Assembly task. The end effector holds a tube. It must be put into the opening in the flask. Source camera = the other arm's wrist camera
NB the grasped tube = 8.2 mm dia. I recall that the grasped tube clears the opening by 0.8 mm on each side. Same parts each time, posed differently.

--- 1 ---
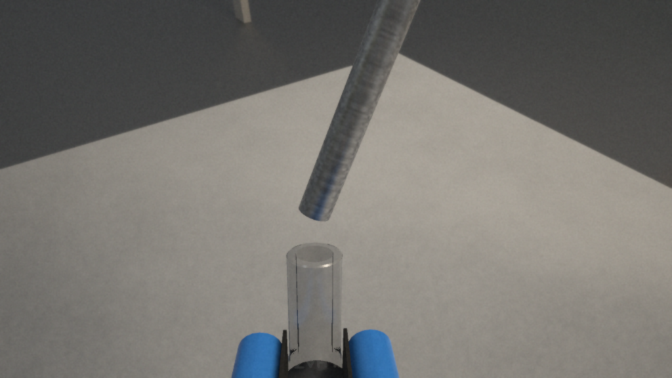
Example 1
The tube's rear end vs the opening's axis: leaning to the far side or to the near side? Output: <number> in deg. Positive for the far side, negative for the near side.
-5
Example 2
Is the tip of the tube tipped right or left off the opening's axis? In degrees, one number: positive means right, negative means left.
-20
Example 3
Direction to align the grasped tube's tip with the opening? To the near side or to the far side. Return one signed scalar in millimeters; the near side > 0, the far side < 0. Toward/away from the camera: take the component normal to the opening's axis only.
-3.3
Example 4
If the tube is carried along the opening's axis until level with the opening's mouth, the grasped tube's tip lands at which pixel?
(314, 259)
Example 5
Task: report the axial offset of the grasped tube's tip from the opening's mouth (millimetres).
12.7 mm

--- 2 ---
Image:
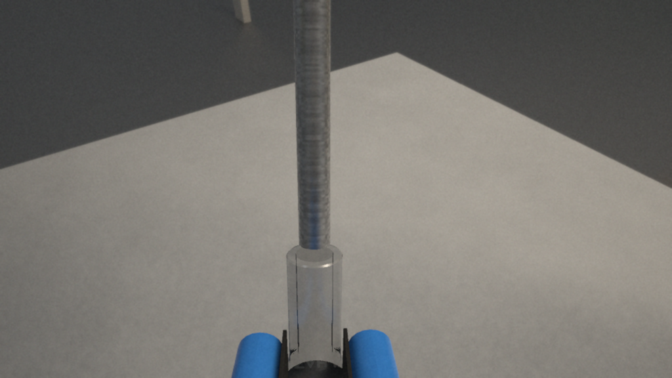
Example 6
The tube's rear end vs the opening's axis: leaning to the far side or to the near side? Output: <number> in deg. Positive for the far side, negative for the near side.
0
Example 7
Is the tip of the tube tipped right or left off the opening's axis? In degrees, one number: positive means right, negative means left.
0
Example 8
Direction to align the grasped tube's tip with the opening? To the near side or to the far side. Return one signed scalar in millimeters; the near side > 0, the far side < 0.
0.0
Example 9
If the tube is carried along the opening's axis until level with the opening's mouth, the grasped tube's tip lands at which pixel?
(314, 253)
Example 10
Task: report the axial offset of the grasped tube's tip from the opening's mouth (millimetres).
3.0 mm
